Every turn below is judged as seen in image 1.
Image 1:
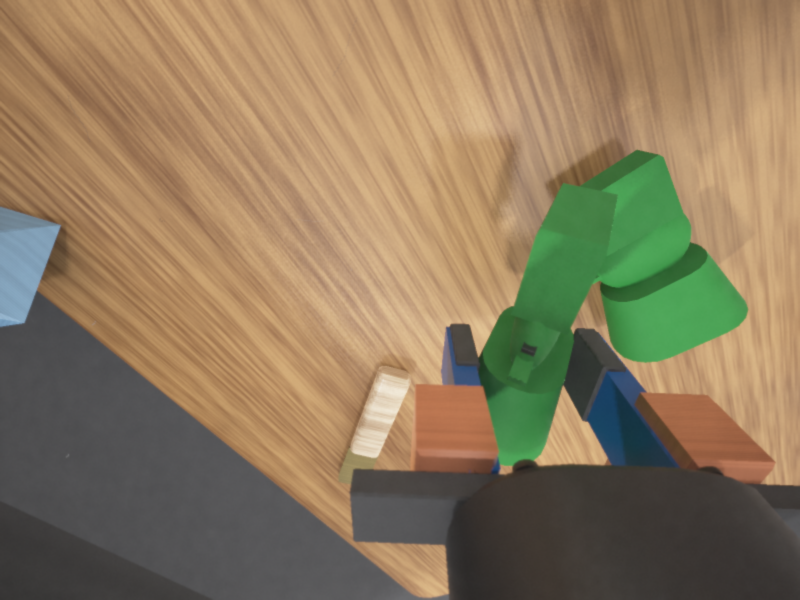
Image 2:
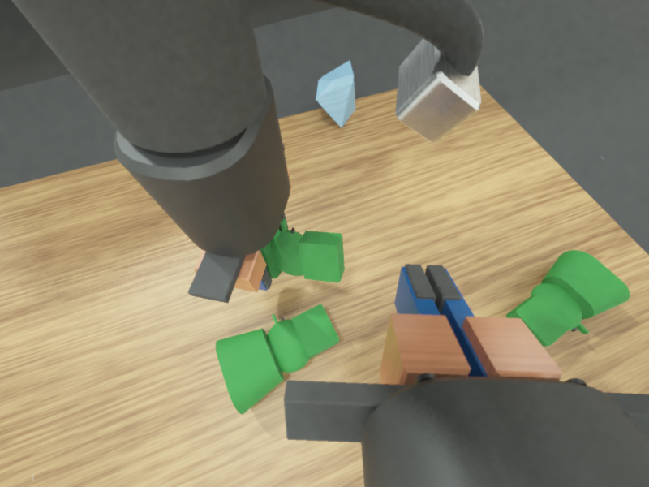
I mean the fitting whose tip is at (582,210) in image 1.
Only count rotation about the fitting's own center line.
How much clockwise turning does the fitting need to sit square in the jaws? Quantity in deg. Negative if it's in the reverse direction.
-27
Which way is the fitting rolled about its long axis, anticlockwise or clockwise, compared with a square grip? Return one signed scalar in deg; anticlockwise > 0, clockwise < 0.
-27
